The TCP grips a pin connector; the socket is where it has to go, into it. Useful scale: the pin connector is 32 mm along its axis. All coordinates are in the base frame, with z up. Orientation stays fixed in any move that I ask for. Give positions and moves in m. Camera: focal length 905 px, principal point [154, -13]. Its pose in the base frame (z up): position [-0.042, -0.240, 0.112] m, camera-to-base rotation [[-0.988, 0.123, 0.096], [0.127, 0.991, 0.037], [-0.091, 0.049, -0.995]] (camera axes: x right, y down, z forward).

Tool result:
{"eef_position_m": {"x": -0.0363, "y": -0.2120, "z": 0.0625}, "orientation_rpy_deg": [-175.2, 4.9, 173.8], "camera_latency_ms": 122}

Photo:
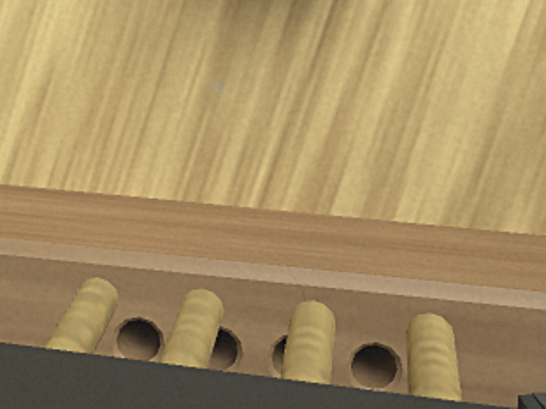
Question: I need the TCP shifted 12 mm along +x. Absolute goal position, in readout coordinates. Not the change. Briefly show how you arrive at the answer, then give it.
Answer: Now at {"x": -0.0363, "y": -0.2120, "z": 0.0625}
Move by {"x": 0.0120, "y": 0.0000, "z": 0.0000}
x: -0.0363 + 0.0120 = -0.0243
y: -0.2120 + 0.0000 = -0.2120
z: 0.0625 + 0.0000 = 0.0625
Answer: {"x": -0.0243, "y": -0.2120, "z": 0.0625}
